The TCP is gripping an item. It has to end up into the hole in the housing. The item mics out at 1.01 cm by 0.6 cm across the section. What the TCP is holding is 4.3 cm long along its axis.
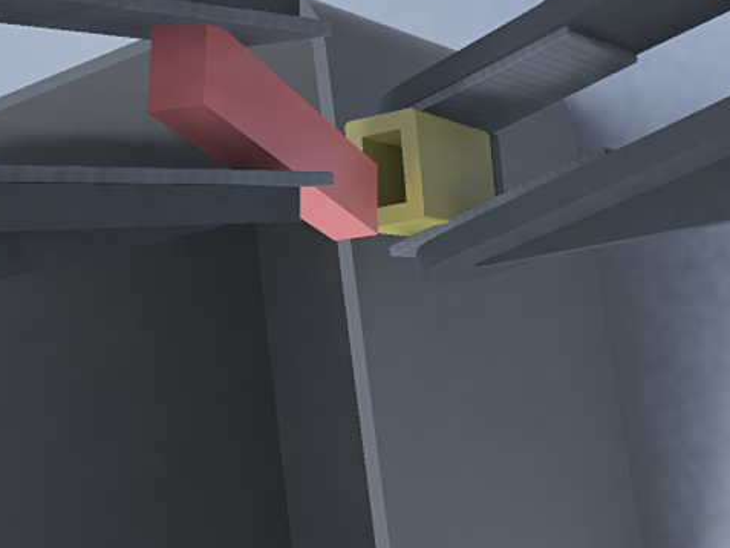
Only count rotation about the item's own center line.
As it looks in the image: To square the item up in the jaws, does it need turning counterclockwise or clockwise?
clockwise
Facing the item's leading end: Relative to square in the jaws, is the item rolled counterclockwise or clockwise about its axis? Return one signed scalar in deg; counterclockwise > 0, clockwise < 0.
-9
